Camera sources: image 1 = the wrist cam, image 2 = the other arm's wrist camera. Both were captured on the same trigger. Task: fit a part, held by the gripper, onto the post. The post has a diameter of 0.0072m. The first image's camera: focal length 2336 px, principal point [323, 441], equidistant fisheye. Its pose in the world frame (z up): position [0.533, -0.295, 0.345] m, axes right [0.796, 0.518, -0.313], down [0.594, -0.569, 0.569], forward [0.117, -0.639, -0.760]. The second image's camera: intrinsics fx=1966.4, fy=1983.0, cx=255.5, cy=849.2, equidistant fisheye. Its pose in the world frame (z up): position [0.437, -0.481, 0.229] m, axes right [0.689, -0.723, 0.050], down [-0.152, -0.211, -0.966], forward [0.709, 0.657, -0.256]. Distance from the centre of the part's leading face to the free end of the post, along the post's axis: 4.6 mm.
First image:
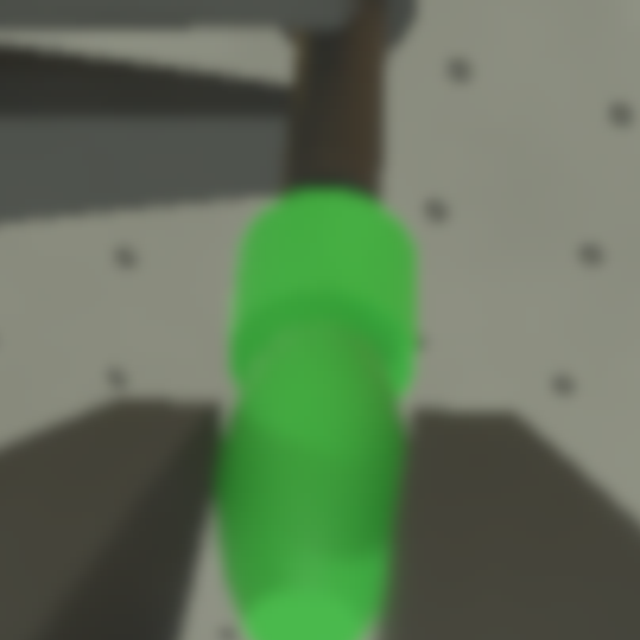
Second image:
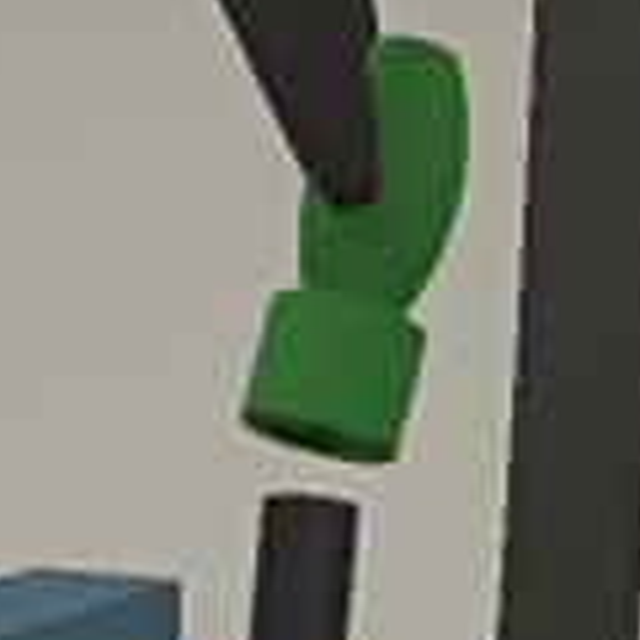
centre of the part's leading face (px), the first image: [328, 258]
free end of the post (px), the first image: [329, 221]
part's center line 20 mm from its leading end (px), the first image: [313, 483]
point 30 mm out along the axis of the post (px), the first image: [311, 499]
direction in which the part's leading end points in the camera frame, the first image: [0.05, -0.72, 0.70]
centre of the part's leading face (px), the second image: [317, 441]
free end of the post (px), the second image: [311, 503]
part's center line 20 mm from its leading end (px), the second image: [383, 187]
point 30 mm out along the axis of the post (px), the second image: [347, 118]
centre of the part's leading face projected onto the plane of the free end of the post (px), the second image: [311, 503]
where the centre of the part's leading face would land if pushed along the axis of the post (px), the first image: [330, 221]
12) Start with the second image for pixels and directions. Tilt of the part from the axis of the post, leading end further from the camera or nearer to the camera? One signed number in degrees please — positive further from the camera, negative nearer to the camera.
2
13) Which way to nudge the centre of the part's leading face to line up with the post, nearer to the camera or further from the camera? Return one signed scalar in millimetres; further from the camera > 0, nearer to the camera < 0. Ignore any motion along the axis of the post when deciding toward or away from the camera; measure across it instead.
0
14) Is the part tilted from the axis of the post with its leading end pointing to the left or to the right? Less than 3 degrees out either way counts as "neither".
left
